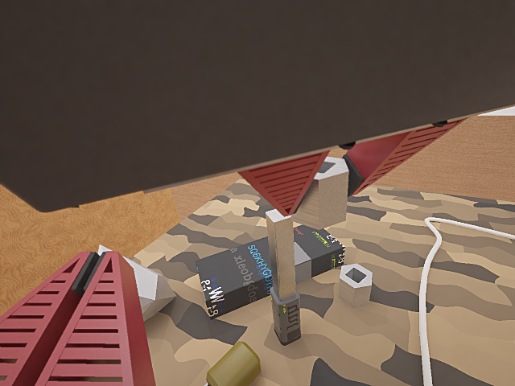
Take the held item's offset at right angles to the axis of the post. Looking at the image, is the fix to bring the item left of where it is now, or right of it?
The fix is to bring it left.
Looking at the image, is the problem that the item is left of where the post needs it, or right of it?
It's right of it.
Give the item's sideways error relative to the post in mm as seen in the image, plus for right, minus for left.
+21 mm
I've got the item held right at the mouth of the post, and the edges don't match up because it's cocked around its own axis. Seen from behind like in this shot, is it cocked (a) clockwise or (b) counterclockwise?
b
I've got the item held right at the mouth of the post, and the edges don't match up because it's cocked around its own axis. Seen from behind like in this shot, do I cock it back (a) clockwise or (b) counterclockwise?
a
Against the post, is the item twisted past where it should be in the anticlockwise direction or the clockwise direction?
anticlockwise
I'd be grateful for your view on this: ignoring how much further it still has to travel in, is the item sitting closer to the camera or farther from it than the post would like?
closer
